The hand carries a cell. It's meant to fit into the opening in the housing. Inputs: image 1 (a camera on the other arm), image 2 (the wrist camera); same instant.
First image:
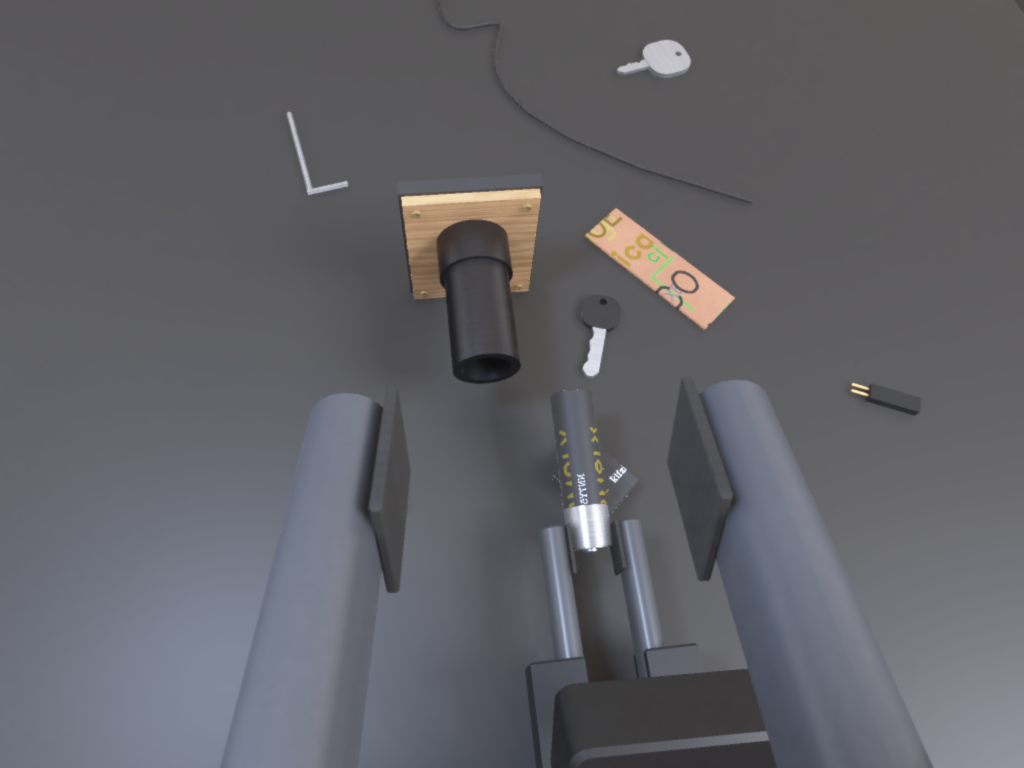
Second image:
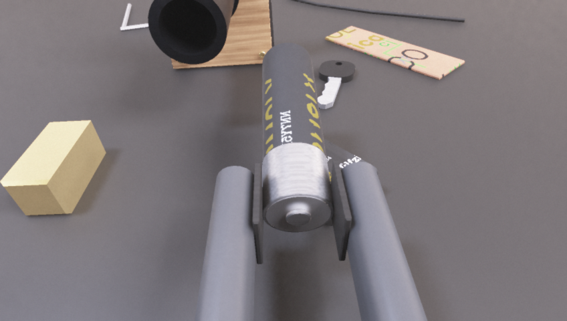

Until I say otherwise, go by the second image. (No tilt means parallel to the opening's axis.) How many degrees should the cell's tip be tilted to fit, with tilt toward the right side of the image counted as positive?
2°
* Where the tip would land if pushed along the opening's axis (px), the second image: (286, 53)
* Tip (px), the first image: (570, 394)
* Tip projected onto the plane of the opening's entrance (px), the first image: (567, 374)
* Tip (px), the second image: (287, 64)
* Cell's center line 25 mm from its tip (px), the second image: (290, 109)

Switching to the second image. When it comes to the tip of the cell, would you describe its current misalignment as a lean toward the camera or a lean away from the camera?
Toward

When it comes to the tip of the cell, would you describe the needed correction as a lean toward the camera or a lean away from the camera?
Away
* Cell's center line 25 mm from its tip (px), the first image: (578, 451)
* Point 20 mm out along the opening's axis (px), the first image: (491, 413)
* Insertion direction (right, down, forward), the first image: [-0.12, -0.90, 0.41]
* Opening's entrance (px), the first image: (486, 369)

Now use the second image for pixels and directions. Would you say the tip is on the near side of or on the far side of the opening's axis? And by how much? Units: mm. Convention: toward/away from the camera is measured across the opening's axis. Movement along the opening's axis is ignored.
Far side, 2 mm

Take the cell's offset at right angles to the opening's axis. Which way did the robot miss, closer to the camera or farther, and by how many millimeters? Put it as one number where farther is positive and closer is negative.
+2 mm
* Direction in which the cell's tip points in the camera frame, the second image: [-0.04, -0.76, 0.65]
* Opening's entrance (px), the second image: (188, 28)
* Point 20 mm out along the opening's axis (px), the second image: (177, 50)

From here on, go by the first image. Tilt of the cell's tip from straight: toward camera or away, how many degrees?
Toward, 9°

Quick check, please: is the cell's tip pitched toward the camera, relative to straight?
Yes
